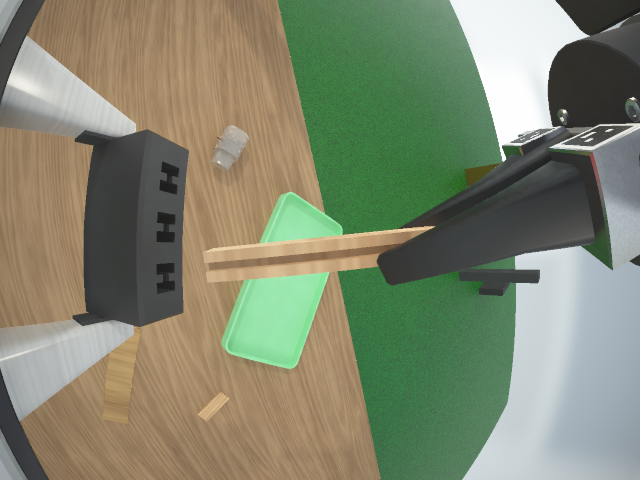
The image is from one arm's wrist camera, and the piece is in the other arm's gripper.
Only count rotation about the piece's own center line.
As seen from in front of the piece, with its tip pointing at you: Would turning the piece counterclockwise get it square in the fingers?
No
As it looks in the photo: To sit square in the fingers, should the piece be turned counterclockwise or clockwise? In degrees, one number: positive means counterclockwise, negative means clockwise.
+11
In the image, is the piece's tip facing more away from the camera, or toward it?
Away
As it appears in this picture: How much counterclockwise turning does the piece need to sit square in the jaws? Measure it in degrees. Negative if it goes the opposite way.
+11
